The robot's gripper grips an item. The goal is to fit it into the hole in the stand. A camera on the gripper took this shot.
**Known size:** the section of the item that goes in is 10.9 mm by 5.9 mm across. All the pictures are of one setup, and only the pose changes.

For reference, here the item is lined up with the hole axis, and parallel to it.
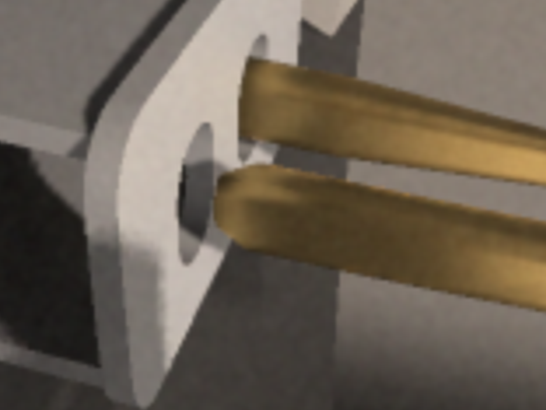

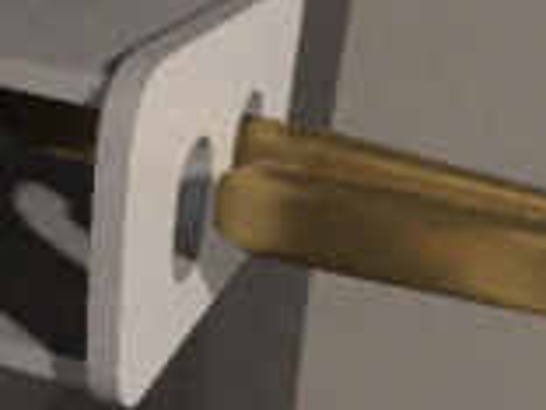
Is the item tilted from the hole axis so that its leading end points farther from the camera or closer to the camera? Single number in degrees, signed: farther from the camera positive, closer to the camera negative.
0

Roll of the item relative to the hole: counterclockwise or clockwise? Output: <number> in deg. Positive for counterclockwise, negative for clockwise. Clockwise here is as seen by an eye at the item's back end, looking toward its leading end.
0

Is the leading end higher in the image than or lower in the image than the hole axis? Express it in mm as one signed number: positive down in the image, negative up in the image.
-1.7

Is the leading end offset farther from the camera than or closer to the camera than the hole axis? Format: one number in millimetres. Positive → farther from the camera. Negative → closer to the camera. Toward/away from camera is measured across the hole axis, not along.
-0.6

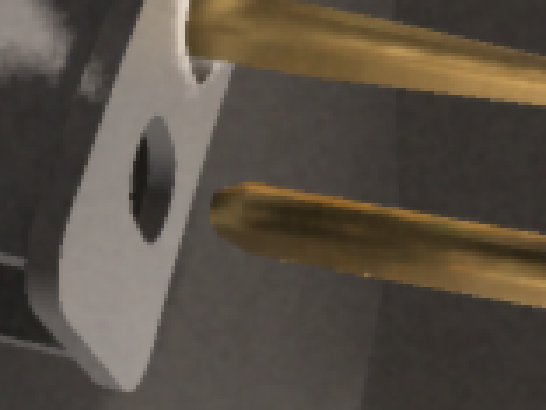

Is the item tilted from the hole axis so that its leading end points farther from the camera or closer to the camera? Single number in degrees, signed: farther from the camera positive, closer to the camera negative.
0

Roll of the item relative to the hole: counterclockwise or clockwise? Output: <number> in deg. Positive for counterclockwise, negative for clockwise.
0

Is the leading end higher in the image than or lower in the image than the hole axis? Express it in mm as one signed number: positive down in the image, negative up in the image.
2.1

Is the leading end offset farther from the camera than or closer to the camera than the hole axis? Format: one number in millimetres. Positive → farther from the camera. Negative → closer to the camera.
1.2

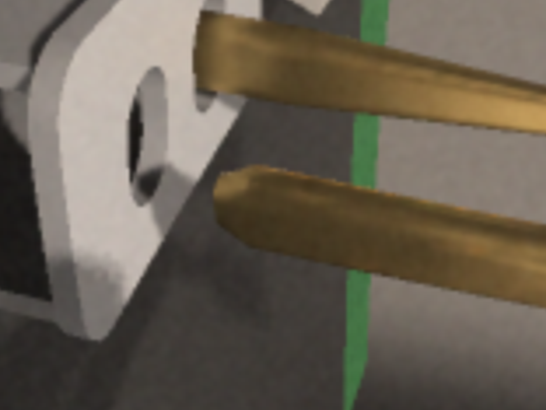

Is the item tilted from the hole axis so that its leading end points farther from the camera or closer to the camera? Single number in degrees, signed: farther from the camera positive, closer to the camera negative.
-2

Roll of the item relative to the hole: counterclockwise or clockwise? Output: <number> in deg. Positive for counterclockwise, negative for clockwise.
12

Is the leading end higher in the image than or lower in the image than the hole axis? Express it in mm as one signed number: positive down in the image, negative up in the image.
5.3

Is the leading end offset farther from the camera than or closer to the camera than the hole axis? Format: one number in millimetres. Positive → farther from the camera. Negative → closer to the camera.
-3.9

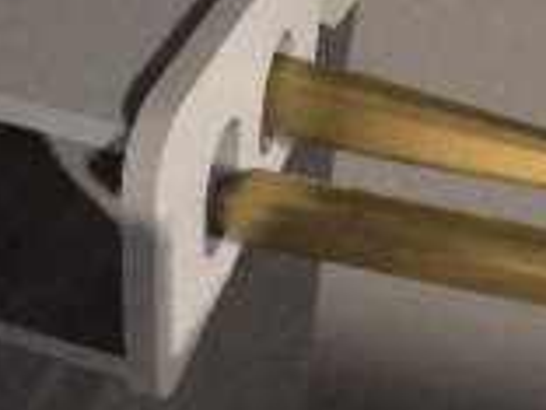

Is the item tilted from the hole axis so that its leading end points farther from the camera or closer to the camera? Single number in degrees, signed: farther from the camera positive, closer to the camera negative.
2

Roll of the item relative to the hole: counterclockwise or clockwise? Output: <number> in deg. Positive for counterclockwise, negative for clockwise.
20

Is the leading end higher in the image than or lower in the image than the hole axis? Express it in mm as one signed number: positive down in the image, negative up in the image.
1.2

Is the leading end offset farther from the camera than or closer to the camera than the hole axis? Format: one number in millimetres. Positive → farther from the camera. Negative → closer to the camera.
-1.3

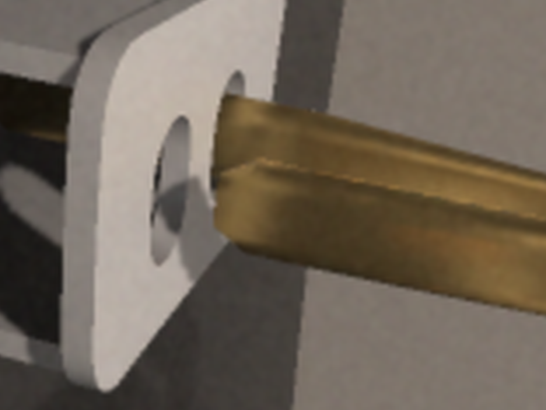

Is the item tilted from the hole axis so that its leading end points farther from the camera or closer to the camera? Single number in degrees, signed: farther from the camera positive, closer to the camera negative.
0

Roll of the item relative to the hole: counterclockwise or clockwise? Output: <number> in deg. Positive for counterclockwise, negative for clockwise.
0

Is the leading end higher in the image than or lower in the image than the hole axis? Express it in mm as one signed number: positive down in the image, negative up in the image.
-0.2

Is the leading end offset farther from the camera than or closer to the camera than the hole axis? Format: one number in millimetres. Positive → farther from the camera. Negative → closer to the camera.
1.7

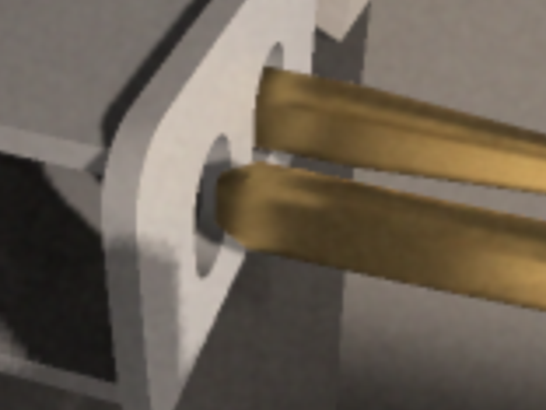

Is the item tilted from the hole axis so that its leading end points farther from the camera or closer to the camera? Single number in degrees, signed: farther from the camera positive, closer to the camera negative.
0

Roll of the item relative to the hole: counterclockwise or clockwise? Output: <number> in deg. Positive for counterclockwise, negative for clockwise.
0

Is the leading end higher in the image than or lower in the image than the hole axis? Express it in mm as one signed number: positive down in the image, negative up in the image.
-1.1

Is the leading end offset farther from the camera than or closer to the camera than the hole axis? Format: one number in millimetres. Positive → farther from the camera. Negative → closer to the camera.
1.5
